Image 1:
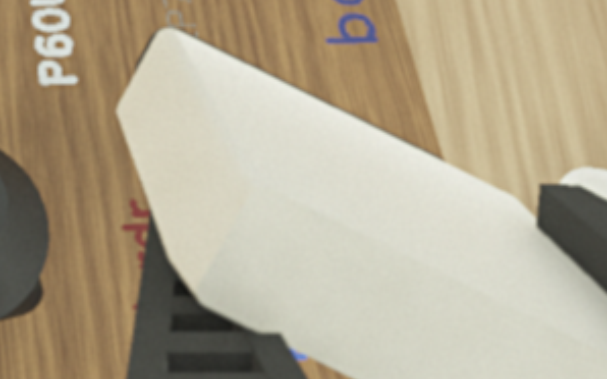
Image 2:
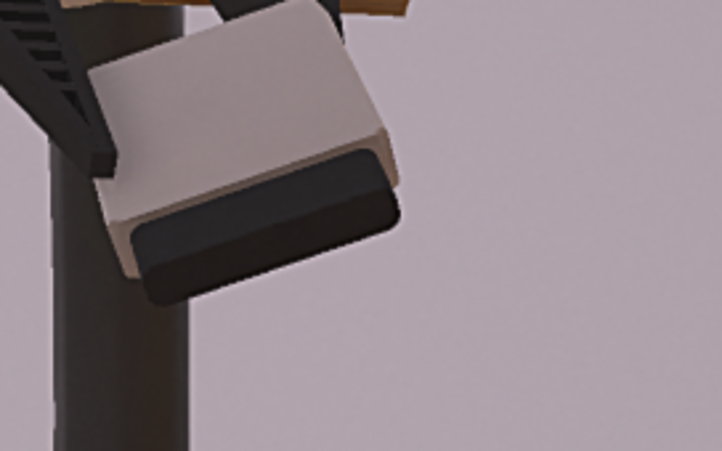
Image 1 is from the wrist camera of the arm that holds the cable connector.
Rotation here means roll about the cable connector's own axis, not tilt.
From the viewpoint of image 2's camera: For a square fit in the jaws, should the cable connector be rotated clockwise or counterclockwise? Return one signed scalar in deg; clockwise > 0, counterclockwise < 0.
26
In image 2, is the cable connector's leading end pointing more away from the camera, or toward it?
Toward
